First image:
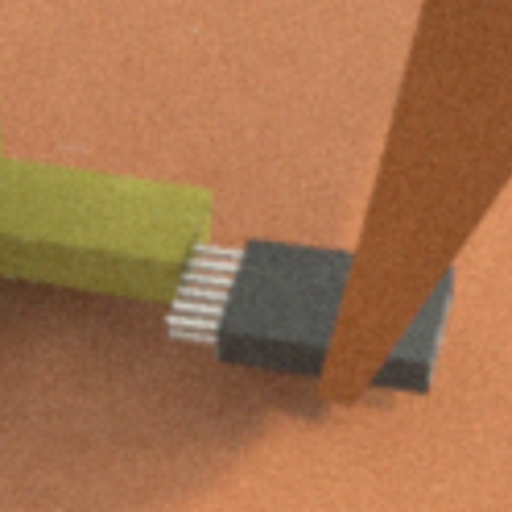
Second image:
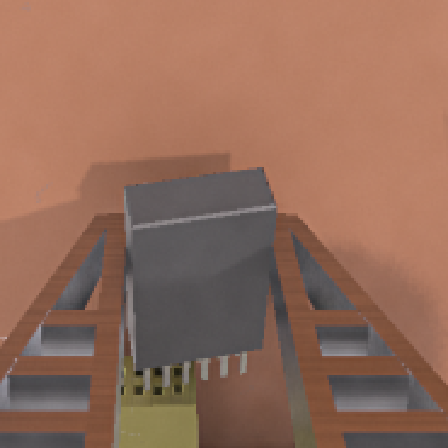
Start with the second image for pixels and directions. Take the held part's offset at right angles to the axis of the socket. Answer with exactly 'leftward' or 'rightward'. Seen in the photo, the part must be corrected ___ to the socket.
leftward

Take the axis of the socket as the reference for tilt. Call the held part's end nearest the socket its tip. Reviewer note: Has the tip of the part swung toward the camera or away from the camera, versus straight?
The tip has swung 3° away from the camera.

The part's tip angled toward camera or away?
away

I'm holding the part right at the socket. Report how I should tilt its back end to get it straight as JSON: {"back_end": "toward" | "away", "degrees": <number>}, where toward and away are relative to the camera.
{"back_end": "away", "degrees": 3}

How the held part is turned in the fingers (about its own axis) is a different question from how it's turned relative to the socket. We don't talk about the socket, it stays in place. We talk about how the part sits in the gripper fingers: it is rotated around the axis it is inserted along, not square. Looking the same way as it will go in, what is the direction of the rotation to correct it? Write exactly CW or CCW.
CW

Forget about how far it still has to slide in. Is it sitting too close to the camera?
No

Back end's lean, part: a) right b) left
a

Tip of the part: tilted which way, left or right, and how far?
2° to the left

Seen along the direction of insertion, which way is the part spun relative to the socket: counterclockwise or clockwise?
It's spun counterclockwise.
